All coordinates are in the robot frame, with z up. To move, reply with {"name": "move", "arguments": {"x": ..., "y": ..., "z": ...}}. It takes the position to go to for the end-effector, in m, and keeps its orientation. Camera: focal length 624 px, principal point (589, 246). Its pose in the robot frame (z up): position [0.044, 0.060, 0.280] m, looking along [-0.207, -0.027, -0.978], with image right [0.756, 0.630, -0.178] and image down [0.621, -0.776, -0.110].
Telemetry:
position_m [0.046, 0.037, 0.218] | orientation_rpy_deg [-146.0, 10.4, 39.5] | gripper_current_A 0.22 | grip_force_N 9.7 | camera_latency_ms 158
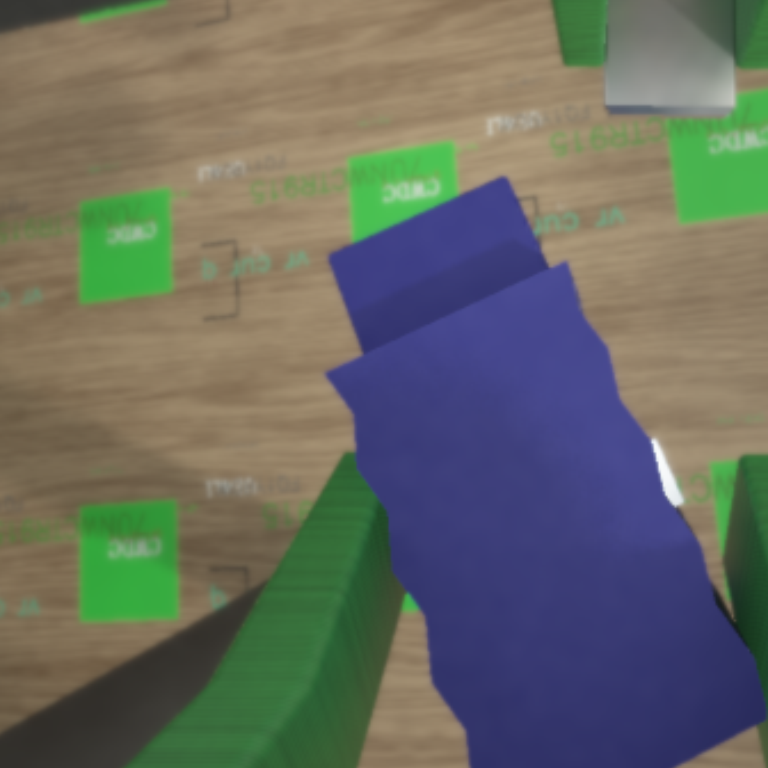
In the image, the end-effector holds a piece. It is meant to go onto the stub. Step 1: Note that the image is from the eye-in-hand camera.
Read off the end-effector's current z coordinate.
0.218 m

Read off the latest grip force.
9.7 N

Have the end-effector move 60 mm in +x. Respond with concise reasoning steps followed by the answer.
Now at [0.046, 0.037, 0.218]
Move by [0.060, 0.000, 0.000]
x: 0.046 + 0.060 = 0.106
y: 0.037 + 0.000 = 0.037
z: 0.218 + 0.000 = 0.218
Final answer: {"name": "move", "arguments": {"x": 0.106, "y": 0.037, "z": 0.218}}

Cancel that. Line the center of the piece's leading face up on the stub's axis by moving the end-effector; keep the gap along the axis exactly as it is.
{"name": "move", "arguments": {"x": 0.065, "y": 0.054, "z": 0.205}}
